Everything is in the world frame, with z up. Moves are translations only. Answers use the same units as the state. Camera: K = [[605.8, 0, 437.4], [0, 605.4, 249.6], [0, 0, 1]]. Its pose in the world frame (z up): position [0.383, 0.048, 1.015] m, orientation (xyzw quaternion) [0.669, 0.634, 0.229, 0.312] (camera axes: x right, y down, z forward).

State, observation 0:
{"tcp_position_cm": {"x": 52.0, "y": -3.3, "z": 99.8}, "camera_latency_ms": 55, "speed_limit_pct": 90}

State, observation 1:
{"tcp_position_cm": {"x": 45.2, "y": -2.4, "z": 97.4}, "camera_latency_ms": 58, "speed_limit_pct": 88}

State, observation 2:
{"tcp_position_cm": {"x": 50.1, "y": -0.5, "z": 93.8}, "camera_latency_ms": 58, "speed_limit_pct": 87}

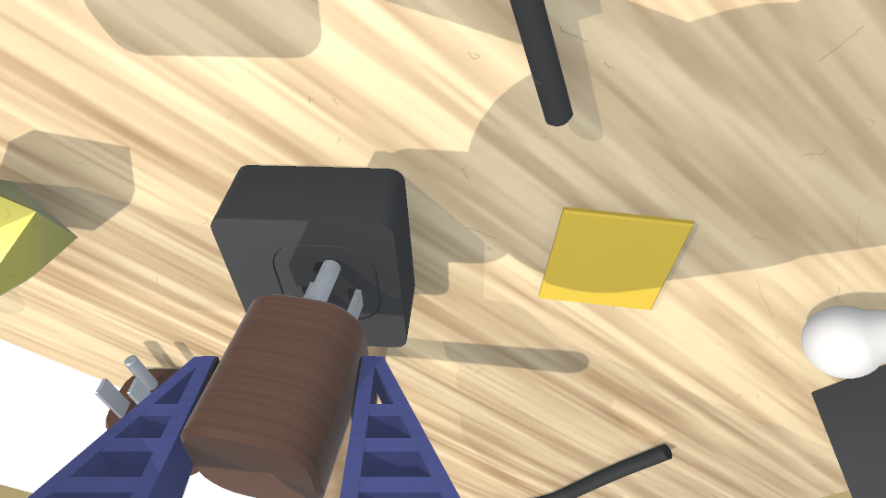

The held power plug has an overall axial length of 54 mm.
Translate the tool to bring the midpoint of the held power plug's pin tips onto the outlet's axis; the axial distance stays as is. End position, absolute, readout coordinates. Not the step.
{"x": 50.4, "y": -0.8, "z": 93.8}
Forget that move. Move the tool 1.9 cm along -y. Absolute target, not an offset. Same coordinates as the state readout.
{"x": 50.1, "y": -2.4, "z": 93.8}
